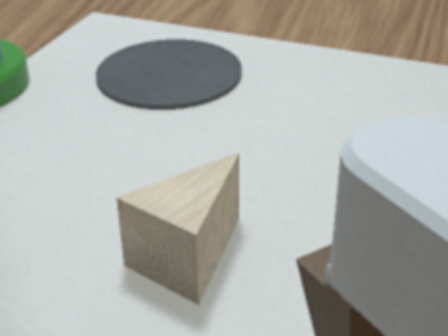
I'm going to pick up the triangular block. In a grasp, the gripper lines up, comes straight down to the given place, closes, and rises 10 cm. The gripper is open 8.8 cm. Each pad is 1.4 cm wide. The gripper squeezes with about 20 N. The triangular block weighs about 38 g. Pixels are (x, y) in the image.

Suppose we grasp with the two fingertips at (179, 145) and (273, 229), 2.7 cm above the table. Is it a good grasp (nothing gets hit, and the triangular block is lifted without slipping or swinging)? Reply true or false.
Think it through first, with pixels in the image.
Way in: clear.
The fingers overlap it by 1.5 cm from their tips.
Width at the pads: 1.6 cm
Once gripped, the pads press on it about 20° from head-on.
Weight: about 38 g
Center of mass: (186, 227), 3.1 cm horizontally from the middle of where it's gripped
The pads can hold that.
Answer: true
